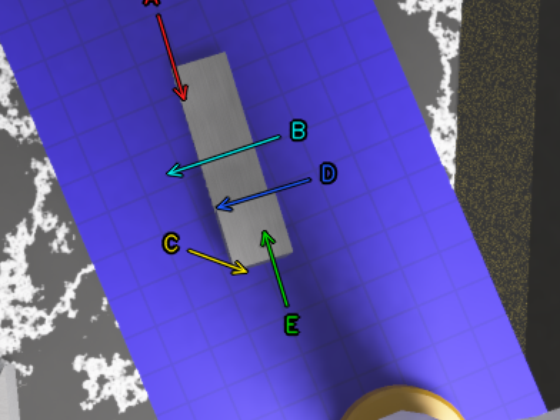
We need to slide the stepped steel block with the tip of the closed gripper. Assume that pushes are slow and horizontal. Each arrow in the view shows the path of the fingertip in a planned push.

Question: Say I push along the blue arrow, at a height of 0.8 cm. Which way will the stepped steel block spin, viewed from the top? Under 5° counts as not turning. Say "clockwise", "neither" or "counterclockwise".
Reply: clockwise
